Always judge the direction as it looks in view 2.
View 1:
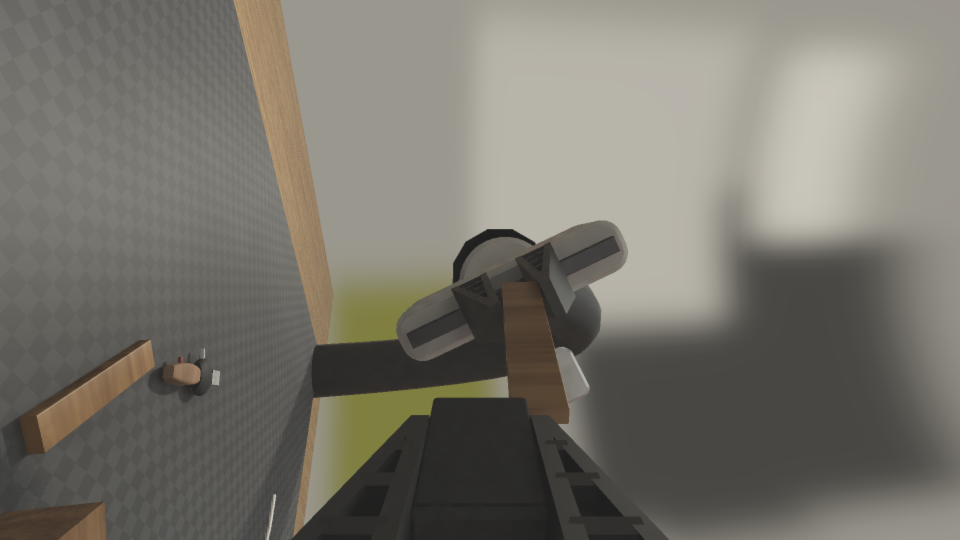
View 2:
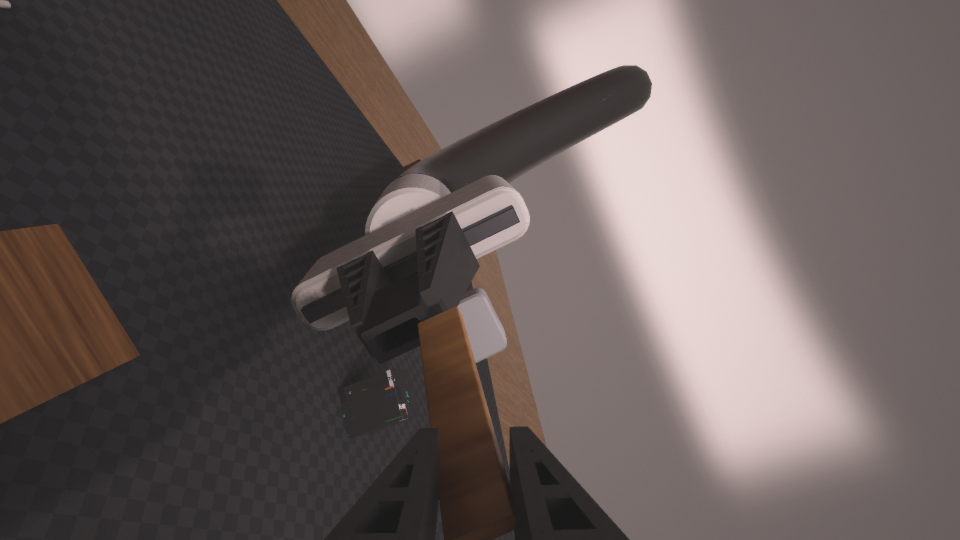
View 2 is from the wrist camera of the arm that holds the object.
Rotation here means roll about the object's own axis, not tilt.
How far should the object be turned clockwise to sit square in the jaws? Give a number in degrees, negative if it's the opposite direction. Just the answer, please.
22
